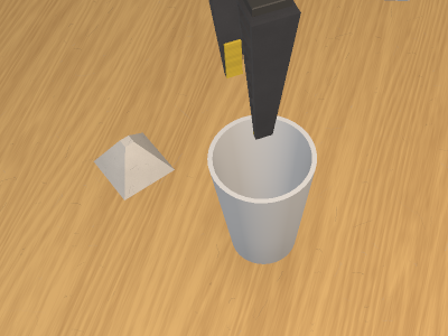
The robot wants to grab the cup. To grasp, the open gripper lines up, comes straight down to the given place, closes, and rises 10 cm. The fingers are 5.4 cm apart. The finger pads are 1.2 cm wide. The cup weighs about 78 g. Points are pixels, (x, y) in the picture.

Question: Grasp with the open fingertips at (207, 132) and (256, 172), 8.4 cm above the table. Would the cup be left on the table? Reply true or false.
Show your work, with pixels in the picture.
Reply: Way in: clear.
The fingers overlap it by 2.8 cm from their tips.
Width at the pads: 0.7 cm
Once gripped, the pads press on it about 5° from head-on.
Weight: about 78 g
Center of mass: (262, 201), 3.5 cm horizontally from the middle of where it's gripped
The pads can hold that.
Answer: false
